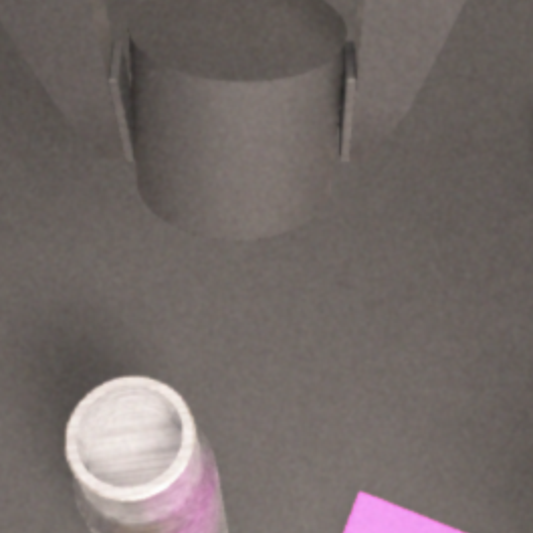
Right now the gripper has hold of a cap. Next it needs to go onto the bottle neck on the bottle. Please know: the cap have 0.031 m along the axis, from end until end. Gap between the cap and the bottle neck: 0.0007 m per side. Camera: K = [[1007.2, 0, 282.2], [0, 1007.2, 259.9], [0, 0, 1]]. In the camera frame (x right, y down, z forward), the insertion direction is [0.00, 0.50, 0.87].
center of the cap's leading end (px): (234, 179)
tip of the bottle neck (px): (129, 435)
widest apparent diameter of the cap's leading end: 194 px
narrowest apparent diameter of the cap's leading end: 115 px
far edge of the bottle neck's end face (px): (119, 378)
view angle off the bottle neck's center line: 21.6°
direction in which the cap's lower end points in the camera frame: [-0.05, 0.76, 0.65]
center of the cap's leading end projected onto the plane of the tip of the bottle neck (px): (247, 356)
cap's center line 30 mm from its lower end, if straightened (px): (226, 72)
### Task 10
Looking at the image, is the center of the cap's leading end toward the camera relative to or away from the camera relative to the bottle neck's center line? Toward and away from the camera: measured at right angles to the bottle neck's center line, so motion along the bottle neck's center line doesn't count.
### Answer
away
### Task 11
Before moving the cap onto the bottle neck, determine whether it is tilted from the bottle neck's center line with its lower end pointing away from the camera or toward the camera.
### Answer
toward
